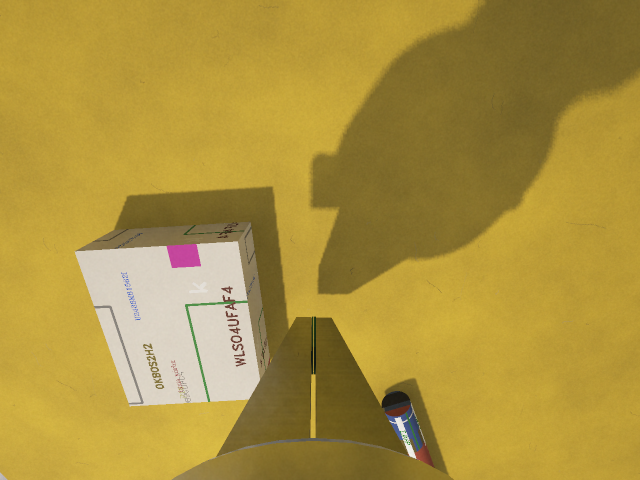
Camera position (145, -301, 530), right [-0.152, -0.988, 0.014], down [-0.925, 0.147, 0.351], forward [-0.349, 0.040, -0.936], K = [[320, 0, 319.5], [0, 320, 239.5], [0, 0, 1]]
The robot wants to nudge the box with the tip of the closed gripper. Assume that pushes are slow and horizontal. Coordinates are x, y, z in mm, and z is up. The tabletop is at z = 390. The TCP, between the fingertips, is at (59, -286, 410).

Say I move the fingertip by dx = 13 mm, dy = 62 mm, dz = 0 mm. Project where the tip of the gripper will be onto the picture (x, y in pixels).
(169, 323)

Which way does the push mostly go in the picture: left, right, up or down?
left

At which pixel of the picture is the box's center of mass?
(189, 315)

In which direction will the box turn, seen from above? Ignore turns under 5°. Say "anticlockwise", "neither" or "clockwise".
neither

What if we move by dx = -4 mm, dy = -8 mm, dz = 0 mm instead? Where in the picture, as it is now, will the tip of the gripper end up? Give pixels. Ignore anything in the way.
(331, 333)

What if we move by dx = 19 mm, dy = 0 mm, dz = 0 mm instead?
(307, 291)

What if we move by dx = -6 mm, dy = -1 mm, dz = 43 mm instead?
(320, 424)

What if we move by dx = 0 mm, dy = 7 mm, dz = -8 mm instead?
(298, 320)
